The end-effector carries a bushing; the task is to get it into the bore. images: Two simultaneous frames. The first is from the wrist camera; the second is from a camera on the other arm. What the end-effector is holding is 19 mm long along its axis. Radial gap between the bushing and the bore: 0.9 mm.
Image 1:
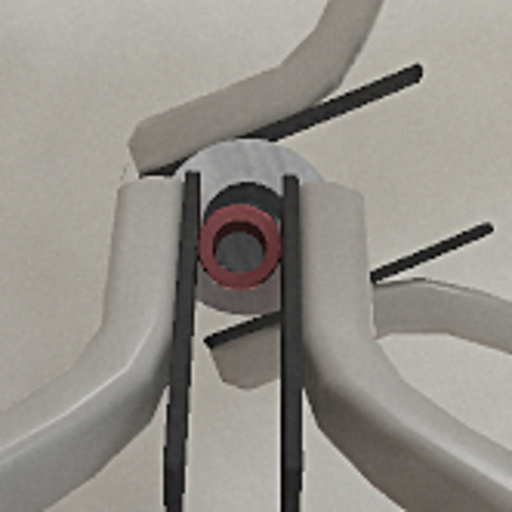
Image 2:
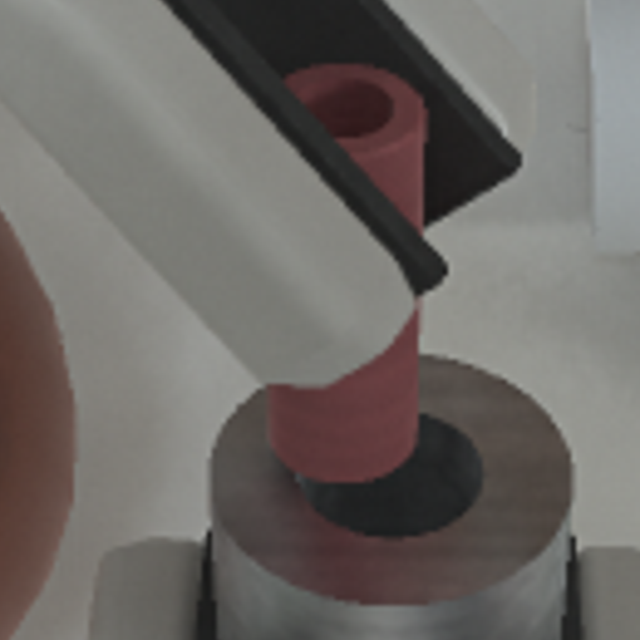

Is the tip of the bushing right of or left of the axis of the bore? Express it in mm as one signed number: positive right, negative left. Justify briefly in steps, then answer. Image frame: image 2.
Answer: Tip at (342, 431), bore at (391, 471)
Gap along the axis ≈ 0.9 mm
Pushed straight in, it lands at (343, 445)
Its miss has a component of 48.4 px left
Scale that way ≈ 21.21 px/mm
Offset = 48.4 / 21.21 = 2.3 mm
So: -2.3
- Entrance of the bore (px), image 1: (247, 226)
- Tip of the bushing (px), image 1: (239, 255)
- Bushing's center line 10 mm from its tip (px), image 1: (239, 251)
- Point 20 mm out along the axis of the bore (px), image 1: (248, 212)
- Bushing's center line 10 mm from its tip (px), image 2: (342, 269)
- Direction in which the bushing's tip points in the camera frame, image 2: [-0.03, 0.87, 0.50]
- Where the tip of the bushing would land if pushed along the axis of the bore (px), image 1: (239, 255)
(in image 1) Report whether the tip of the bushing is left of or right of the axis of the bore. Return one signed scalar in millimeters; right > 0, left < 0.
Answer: -0.7
